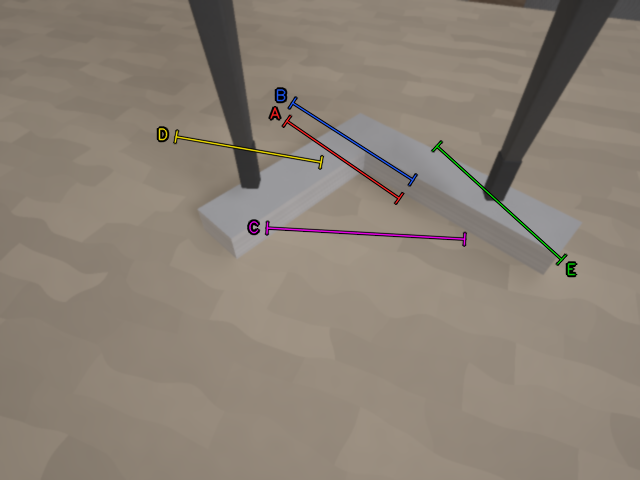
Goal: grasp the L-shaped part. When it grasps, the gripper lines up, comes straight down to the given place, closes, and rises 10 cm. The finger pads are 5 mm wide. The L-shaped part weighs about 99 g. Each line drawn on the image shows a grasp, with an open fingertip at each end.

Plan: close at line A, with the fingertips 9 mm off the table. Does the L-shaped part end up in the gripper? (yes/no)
yes
